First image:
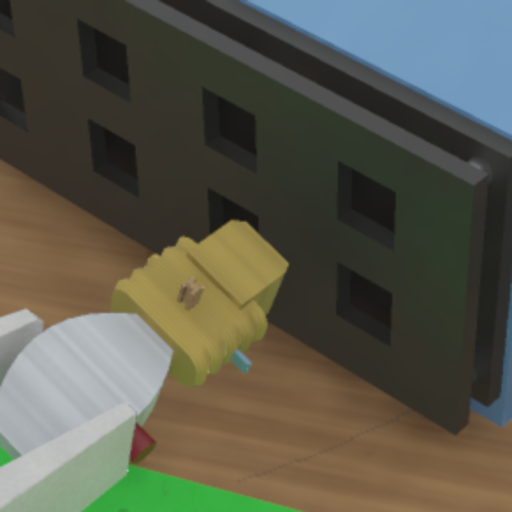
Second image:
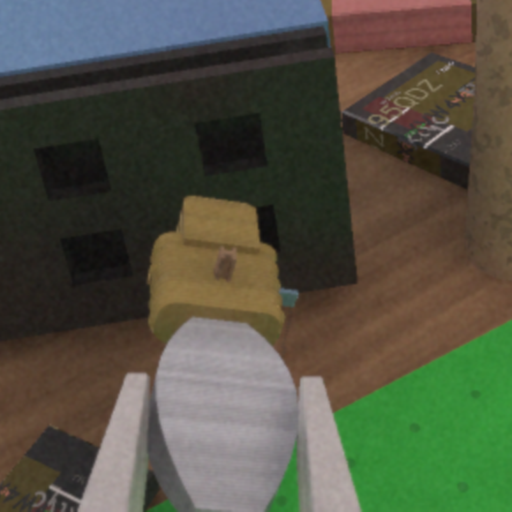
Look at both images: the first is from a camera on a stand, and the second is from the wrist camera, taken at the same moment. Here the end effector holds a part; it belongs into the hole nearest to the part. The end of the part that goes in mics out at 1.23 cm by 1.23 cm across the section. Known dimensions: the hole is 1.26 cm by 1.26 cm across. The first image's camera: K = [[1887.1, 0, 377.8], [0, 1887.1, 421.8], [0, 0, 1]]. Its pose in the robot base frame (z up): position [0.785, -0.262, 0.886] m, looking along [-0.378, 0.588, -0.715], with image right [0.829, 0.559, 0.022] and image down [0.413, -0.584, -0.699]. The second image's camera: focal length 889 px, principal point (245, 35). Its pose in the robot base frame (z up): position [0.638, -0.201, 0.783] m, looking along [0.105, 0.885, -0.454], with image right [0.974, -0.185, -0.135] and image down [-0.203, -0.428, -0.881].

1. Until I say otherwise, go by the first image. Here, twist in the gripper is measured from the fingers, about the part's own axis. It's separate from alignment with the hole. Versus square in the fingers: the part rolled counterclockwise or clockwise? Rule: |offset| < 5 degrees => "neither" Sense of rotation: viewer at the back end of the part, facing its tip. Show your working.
Across its tip, its midline runs from (240, 238) to (281, 279)
Square in the fingers, that would run from (239, 242) to (282, 276)
So it's rolled about 12° clockwise
So: clockwise

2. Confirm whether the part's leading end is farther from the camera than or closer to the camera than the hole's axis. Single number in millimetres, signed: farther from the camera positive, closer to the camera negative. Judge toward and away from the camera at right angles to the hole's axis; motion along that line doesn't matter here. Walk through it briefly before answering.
The first image: tip at (260, 259), hole at (365, 206)
The second image: tip at (212, 221), hole at (231, 145)
Let g be the gap along the axis, d the offset away from the first image's camera, and s the offset downward in the first image
s ≈ -3.1 mm
In the first image it looks 18.9 mm out along the axis: 0.8 g + 0.6 d = 18.9
In the second image it looks -5.0 mm across the axis (right is positive): -0.59 d + 0.81 s = -5.0
Solving: g = 20.5 mm, d = 4.2 mm
So: +4.2

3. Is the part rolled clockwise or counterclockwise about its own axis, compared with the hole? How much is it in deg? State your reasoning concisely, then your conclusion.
Across its tip, its midline runs from (240, 238) to (281, 279)
Matched to the hole, that would run from (239, 245) to (282, 272)
So it's rolled about 21° clockwise
So: clockwise, 21 degrees

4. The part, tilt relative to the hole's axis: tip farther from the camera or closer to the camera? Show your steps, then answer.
If it were straight, the part would be seen about 57° from end-on
It's seen about 59° from end-on
Its back end leans 59 - 57 = 2° farther from the camera, so its tip points closer to the camera
So: closer

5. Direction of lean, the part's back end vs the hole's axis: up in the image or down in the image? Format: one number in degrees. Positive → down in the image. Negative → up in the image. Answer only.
0

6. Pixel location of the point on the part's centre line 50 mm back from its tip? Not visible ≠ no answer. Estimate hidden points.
(28, 428)

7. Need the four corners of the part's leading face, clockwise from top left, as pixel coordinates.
(246, 222), (288, 263), (275, 295), (234, 255)

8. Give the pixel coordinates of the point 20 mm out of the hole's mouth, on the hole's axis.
(285, 265)

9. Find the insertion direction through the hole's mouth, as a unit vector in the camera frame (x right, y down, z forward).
[0.64, -0.54, 0.54]

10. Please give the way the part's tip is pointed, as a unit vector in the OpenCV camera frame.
[0.66, -0.55, 0.51]

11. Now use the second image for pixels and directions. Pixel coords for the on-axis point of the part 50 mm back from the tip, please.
(224, 486)

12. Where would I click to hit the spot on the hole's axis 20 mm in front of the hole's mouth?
(239, 209)

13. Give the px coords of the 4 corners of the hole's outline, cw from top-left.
(194, 123), (259, 112), (267, 166), (204, 176)

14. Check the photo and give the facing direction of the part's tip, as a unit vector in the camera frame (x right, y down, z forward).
[-0.06, -0.48, 0.87]

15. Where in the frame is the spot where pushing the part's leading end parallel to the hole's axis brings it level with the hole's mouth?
(207, 154)

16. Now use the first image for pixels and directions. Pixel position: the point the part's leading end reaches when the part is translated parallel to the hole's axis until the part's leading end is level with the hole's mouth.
(343, 199)

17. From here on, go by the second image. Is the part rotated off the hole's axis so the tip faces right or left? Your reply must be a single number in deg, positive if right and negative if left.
+1
